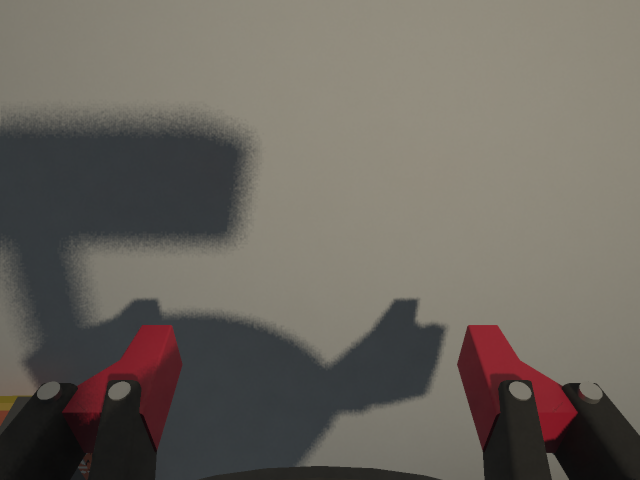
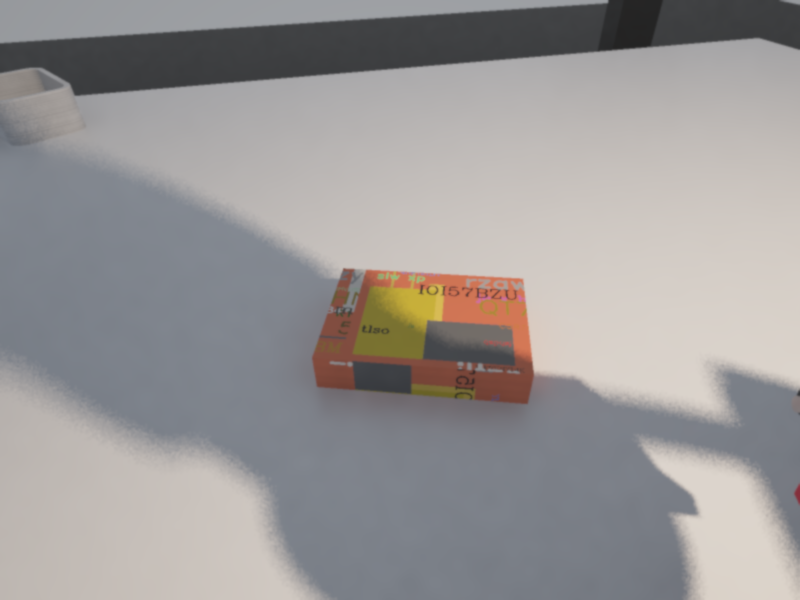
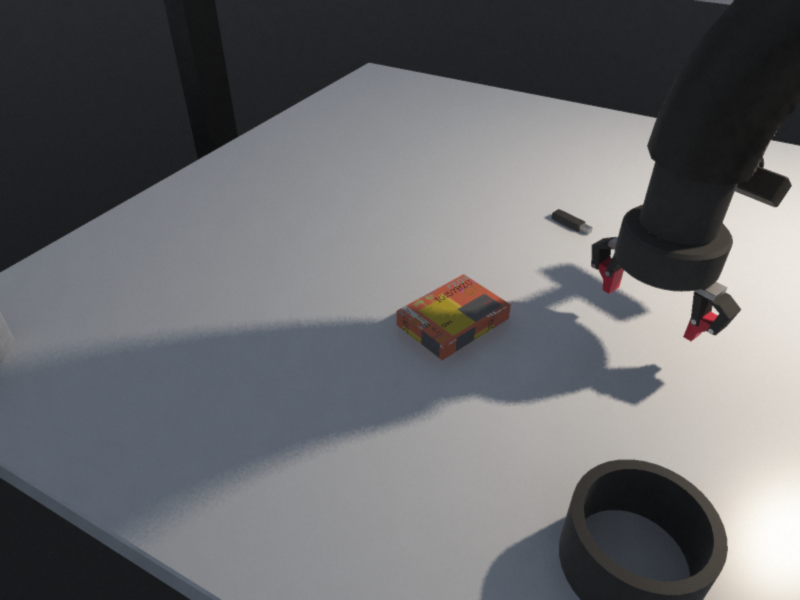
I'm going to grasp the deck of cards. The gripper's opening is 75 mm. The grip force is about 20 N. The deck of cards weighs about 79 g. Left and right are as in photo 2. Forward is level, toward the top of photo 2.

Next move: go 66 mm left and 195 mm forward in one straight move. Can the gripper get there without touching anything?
Yes.
